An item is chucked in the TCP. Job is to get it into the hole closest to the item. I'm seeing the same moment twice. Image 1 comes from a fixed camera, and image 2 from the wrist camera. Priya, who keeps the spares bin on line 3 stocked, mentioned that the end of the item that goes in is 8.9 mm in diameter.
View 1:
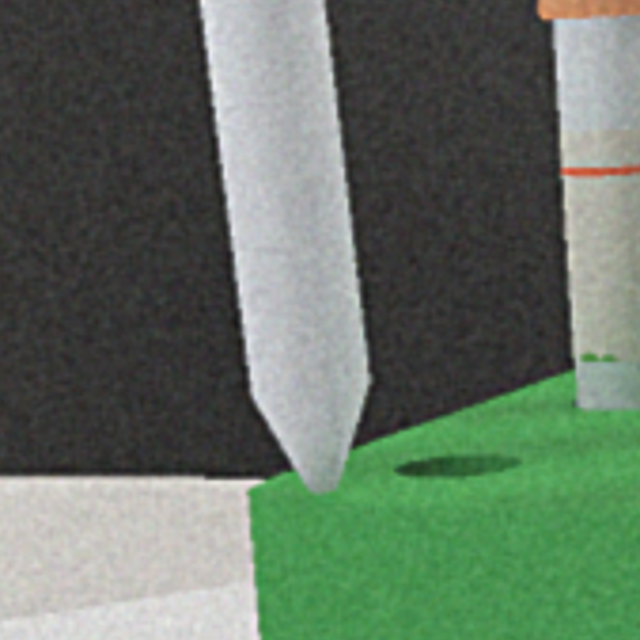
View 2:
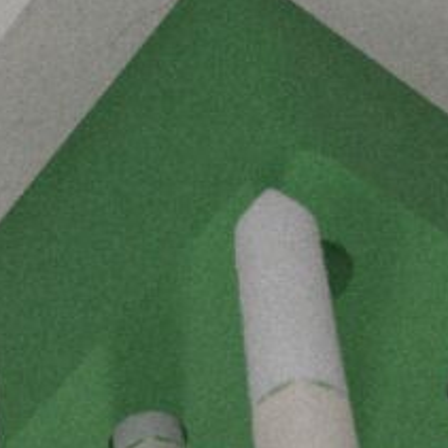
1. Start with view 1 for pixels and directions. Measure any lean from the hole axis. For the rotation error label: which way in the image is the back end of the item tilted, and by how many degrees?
Left, 2°
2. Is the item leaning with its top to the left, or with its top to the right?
Top to the left
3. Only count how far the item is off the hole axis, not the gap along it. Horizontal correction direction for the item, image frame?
right
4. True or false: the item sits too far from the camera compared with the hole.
False
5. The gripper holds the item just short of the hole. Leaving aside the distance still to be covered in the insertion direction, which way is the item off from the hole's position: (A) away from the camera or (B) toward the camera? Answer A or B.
B
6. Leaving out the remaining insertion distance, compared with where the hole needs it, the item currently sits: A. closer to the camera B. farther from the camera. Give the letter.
A
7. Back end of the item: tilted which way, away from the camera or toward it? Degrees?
Toward the camera, 8°
